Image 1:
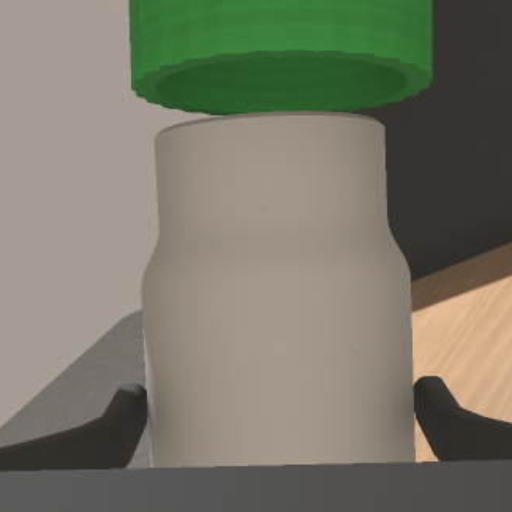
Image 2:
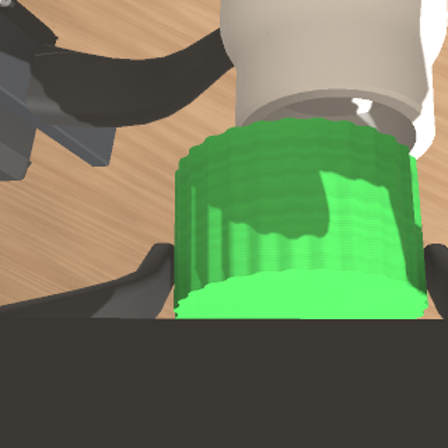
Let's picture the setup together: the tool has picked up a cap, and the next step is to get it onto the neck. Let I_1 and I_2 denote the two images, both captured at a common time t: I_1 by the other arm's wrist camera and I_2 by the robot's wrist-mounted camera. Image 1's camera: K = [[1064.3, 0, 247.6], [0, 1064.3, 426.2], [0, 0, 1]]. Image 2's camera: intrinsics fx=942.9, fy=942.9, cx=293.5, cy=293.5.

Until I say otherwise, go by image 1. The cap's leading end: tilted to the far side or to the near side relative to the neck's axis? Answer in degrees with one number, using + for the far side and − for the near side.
-1.7
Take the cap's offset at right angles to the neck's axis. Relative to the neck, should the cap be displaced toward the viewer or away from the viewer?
Away from the viewer
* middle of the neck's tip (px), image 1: x=268, y=130
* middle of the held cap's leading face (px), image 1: x=281, y=88
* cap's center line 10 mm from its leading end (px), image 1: x=279, y=7
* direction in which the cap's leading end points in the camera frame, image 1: [0.02, 1.00, 0.09]
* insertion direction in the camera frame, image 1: [0.05, 0.99, 0.12]
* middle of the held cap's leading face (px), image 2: x=296, y=177
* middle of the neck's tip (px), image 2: x=334, y=140
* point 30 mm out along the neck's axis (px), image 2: x=336, y=324
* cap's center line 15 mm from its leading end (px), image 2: x=299, y=266
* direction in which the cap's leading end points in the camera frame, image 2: [-0.03, -0.95, 0.33]
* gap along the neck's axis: 4.1 mm
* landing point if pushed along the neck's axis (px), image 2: x=296, y=154
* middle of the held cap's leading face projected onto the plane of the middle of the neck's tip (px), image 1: x=282, y=121
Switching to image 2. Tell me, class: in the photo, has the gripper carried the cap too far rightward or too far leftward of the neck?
It has carried it too far leftward.
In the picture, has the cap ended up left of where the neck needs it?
Yes
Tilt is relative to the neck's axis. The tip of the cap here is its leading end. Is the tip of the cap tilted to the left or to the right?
The tip is tilted to the left.
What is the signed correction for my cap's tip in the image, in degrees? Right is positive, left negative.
2.1°
